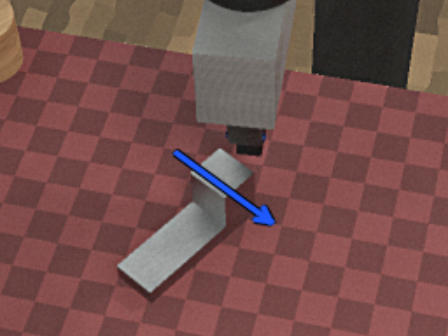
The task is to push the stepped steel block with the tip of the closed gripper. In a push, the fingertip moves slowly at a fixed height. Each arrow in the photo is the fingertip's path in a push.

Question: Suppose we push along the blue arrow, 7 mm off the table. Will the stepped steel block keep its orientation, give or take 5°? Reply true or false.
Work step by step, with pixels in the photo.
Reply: The push goes from (176, 153) to (270, 221).
In the photo, it goes mostly right.
The center of mass is at (201, 218). Projected to the push's height, it's at (201, 224).
The push's line passes above the center of mass.
Pushing right, above the center of mass, turns it clockwise.
Answer: false
